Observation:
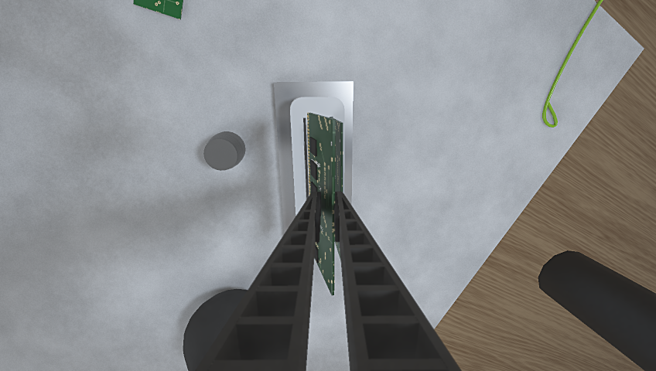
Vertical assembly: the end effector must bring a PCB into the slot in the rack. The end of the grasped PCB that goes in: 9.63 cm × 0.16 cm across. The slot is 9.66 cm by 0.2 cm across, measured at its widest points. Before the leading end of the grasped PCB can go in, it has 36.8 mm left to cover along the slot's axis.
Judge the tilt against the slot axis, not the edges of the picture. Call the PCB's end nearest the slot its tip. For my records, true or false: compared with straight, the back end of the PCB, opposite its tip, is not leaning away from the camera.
False

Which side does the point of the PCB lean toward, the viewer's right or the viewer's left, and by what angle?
The viewer's left, 8.9°

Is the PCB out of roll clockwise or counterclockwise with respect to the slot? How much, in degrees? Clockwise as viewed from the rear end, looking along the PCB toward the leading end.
clockwise, 0.7 deg

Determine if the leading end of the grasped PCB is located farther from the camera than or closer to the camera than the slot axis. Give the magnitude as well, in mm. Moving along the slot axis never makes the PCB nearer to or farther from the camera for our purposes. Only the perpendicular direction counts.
closer, 6 mm

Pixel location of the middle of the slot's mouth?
(307, 179)

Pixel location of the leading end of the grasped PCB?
(310, 186)

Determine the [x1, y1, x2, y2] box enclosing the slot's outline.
[303, 120, 310, 231]

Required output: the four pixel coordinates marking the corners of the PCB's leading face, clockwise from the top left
(307, 116), (309, 116), (312, 245), (310, 246)

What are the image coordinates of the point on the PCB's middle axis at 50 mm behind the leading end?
(332, 215)

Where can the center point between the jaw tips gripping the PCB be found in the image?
(327, 201)

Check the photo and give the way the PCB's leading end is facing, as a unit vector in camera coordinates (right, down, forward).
[-0.29, -0.30, 0.91]

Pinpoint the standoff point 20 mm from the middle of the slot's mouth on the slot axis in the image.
(308, 187)

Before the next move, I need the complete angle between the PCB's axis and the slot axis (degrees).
9.1 deg
